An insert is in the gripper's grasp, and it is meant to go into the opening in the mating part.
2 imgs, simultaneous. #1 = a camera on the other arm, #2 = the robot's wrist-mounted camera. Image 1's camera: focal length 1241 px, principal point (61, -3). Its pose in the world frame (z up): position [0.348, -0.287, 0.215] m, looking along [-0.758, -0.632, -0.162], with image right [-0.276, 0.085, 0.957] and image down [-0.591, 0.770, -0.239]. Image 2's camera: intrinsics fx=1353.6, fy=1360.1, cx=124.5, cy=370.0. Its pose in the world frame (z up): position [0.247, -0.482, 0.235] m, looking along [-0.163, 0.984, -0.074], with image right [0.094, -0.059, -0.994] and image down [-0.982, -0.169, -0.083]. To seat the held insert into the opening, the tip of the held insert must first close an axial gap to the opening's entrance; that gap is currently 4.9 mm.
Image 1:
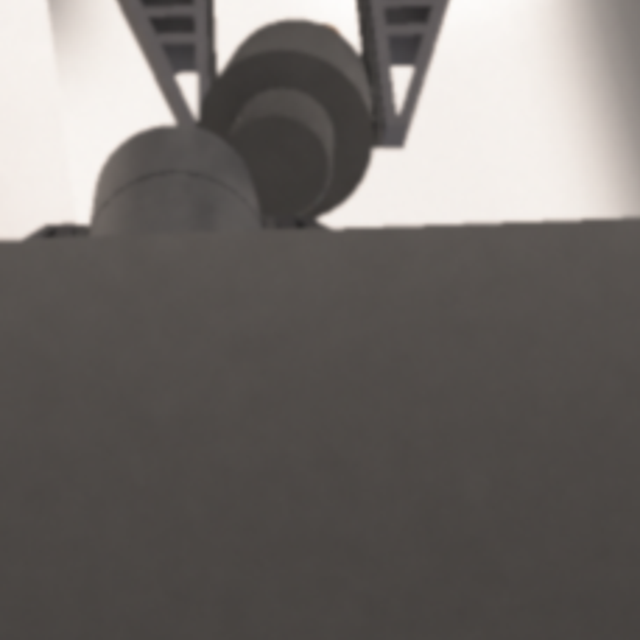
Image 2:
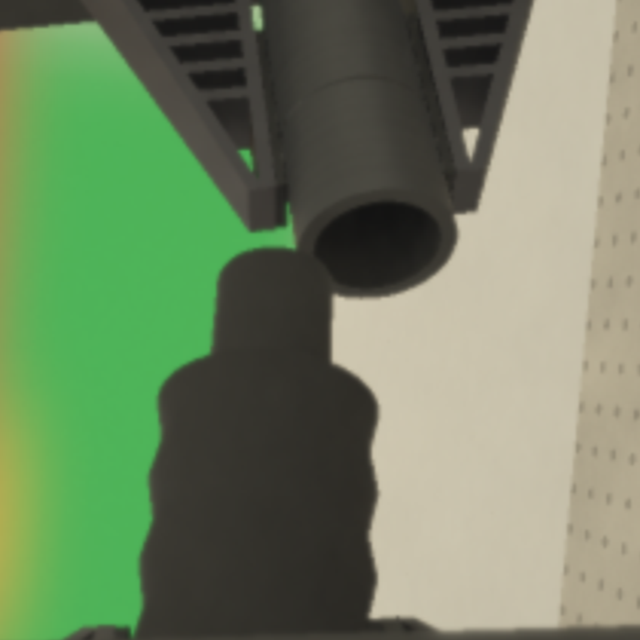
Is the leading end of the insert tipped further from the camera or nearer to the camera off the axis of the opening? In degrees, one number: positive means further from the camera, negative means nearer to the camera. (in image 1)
-5

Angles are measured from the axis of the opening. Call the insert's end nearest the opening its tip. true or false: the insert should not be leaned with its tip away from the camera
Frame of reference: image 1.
false

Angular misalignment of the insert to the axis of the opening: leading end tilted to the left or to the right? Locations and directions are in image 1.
Left

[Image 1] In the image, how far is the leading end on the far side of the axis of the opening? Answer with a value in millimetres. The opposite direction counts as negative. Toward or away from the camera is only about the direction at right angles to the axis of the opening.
-0.3

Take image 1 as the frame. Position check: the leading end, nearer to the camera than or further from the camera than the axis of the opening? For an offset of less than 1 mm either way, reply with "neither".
neither

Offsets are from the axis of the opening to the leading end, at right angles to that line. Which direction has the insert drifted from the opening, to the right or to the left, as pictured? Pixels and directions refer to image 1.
It has drifted to the right.

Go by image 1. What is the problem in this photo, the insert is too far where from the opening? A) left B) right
B
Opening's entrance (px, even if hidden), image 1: (173, 201)
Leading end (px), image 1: (275, 166)
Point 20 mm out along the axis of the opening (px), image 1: (170, 146)
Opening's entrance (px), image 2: (377, 246)
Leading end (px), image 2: (275, 281)
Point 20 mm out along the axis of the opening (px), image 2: (409, 409)
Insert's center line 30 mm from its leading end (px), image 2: (257, 565)
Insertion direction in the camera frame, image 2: [-0.03, -0.79, 0.61]
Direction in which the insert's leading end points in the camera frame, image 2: [0.11, -0.83, 0.54]
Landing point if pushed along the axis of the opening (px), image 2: (270, 244)
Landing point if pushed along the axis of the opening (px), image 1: (280, 181)
